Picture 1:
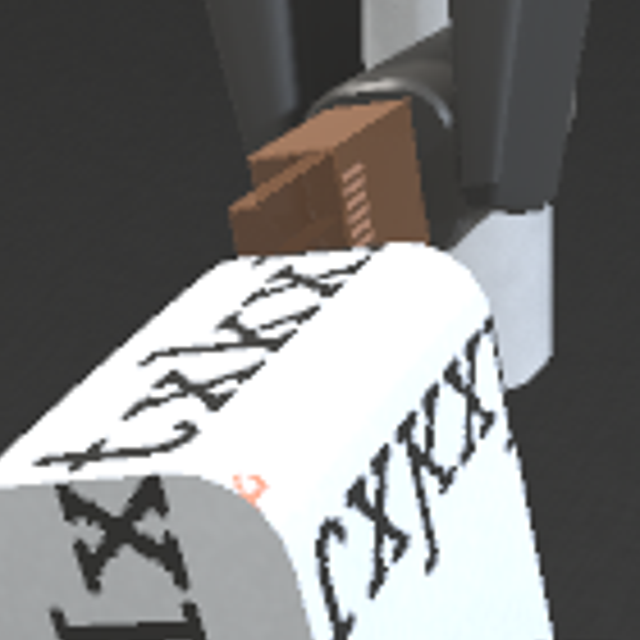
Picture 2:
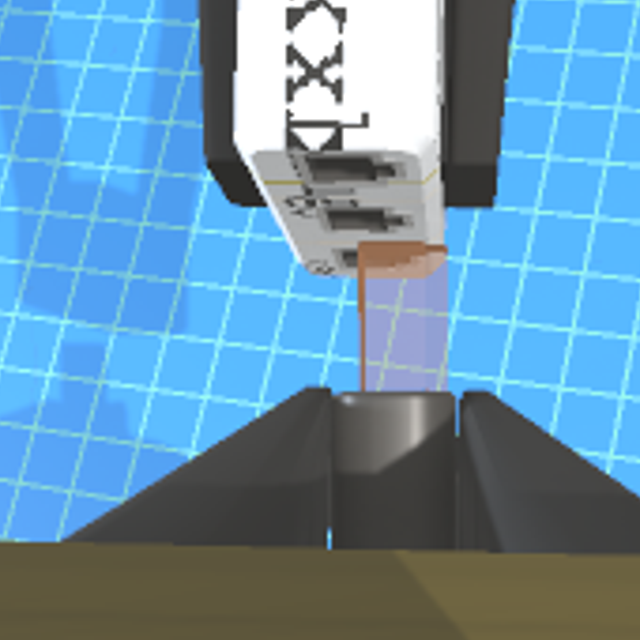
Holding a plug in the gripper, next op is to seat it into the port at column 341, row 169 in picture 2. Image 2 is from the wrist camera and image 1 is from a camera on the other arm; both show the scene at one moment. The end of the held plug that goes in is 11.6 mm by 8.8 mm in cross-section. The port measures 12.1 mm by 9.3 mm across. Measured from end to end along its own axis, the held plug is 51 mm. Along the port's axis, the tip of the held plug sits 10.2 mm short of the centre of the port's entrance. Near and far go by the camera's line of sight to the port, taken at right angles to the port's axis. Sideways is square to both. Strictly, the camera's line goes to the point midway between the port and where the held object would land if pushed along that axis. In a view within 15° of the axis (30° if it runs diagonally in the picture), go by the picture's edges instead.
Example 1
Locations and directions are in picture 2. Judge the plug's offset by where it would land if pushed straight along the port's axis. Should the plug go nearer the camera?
No
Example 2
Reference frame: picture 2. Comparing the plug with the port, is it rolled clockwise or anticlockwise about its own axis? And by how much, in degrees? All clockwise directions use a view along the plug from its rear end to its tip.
0°
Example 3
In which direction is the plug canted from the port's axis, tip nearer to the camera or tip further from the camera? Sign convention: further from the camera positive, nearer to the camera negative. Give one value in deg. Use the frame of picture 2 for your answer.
-3
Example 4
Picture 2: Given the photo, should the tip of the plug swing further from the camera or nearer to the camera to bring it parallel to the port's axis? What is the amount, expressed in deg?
further, 3°
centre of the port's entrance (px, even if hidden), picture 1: (352,392)
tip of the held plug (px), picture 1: (304,235)
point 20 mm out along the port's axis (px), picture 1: (453,280)
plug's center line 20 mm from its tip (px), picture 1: (402,162)
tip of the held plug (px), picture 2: (393,249)
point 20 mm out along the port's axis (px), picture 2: (336,353)
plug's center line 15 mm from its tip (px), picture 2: (394,395)
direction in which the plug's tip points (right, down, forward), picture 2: [0.00, -1.00, 0.03]
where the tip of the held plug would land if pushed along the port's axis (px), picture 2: (396,151)
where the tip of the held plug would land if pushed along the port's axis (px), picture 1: (242,289)
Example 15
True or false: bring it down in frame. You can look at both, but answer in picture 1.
True
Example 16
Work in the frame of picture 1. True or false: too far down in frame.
False
